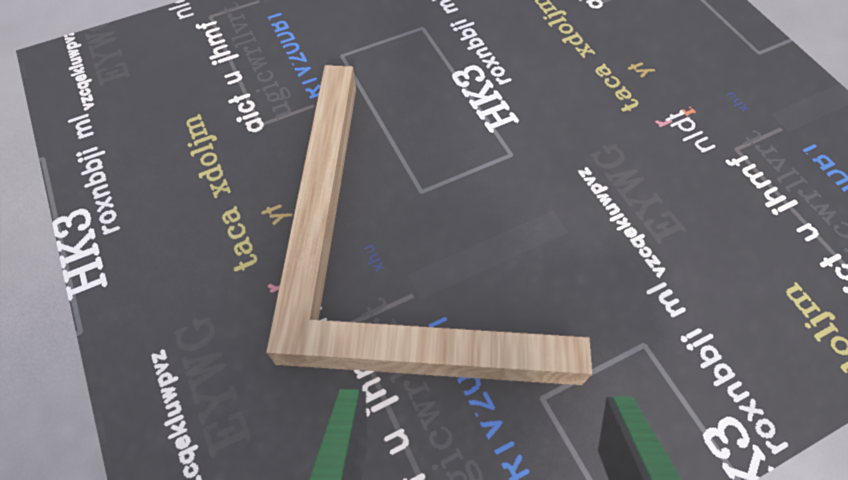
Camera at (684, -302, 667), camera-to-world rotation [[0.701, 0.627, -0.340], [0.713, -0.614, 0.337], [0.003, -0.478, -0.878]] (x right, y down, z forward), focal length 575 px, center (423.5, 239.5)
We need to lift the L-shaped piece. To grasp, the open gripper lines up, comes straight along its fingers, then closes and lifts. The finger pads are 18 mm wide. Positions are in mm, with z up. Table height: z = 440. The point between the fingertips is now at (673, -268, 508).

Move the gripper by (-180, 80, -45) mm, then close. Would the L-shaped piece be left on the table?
Yes.

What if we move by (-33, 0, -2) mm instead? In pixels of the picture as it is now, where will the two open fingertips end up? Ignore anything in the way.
(291, 335) and (507, 340)

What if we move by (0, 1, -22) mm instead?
(375, 431) and (582, 436)

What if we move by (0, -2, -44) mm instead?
(374, 448) and (562, 453)

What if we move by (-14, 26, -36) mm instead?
(403, 356) and (585, 361)

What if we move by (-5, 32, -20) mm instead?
(436, 346) and (632, 351)

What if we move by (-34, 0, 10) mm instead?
(281, 319) and (510, 324)

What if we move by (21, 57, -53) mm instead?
(531, 377) and (701, 381)
